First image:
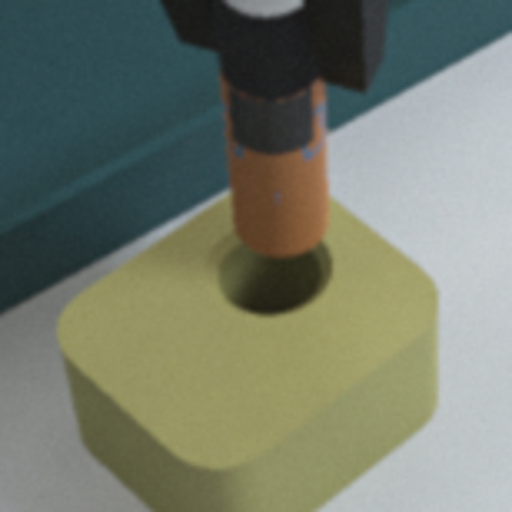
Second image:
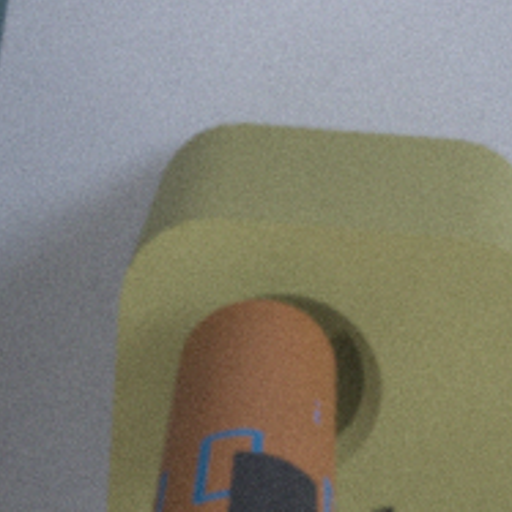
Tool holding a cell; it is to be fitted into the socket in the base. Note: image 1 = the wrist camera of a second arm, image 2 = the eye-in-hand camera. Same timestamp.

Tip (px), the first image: (281,220)
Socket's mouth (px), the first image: (269,267)
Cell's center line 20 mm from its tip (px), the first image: (276,132)
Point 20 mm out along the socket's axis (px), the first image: (260,177)
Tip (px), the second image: (257,370)
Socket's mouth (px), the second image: (280,389)
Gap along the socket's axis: 5 mm
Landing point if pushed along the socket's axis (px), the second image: (262,340)
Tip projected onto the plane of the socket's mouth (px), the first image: (283,244)
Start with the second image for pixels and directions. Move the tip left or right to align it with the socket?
Right
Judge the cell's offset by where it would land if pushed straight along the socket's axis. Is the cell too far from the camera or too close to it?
Too close to the camera, by 4 mm.
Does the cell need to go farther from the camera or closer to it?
Farther from the camera, by 4 mm.
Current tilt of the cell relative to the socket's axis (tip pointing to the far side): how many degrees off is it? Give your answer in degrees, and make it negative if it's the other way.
-1
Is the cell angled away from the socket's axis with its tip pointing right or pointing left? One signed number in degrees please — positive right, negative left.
-3
